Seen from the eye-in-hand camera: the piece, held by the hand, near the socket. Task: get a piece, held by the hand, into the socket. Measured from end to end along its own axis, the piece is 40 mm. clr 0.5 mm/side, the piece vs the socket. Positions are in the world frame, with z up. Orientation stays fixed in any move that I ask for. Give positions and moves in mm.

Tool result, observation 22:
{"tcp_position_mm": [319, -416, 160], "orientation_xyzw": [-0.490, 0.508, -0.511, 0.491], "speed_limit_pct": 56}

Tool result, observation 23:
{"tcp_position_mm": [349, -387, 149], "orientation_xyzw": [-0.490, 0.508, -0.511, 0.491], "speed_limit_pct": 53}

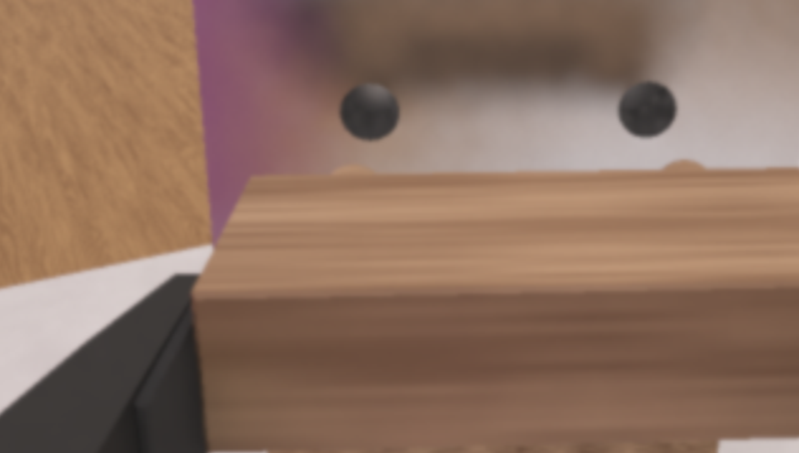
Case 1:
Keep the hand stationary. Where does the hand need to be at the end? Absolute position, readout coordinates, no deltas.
[349, -387, 149]
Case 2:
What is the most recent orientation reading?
[-0.490, 0.508, -0.511, 0.491]
